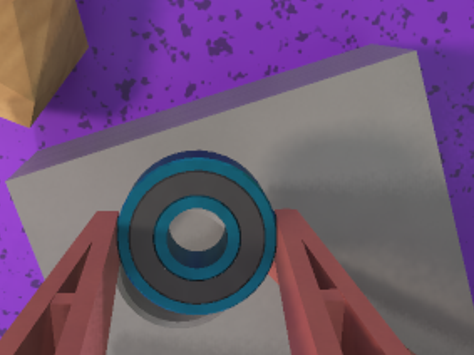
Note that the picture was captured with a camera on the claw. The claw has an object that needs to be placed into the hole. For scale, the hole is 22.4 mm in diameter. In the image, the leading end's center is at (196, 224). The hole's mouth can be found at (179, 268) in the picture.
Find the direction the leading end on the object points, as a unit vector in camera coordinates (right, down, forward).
[-0.02, -0.21, 0.98]
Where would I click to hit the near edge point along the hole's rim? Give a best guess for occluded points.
(177, 210)
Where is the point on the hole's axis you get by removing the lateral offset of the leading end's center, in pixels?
(179, 320)
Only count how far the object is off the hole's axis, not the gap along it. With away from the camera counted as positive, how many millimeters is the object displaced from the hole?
-15 mm
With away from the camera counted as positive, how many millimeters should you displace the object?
15 mm
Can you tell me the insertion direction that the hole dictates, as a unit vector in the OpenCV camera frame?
[-0.04, -0.28, 0.96]
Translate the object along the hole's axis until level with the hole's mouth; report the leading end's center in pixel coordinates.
(193, 187)
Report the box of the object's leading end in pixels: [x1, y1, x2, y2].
[123, 150, 270, 294]
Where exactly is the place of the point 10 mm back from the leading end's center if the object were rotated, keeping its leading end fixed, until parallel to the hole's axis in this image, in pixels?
(198, 243)
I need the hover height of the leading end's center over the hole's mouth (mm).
25
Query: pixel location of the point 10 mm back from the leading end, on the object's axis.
(197, 238)
